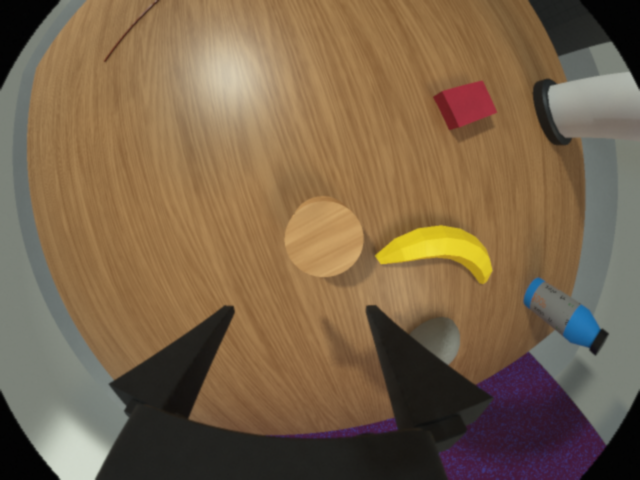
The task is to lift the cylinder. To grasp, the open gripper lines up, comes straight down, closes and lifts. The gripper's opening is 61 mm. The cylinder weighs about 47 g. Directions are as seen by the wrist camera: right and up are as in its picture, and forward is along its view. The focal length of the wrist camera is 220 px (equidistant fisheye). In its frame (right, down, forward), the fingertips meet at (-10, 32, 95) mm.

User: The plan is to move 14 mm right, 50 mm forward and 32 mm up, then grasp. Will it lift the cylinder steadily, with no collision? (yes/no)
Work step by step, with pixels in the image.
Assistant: Open fingertips: (280, 239) and (371, 237)
Their height above the table: 34 mm
Way in: clear.
The fingers overlap it by 4 mm from their tips.
Width at the pads: 50 mm
Once gripped, the pads press on it head-on.
Weight: about 47 g
Center of mass: (323, 233), 1 mm horizontally from the middle of where it's gripped
The pads can hold that.
Answer: yes

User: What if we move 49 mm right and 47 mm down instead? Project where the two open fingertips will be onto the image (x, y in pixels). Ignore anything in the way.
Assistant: (336, 392) and (442, 376)

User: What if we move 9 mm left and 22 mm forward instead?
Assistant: (234, 296) and (341, 296)

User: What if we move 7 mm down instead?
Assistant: (235, 322) and (365, 323)

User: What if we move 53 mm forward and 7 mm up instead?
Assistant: (261, 275) and (350, 274)
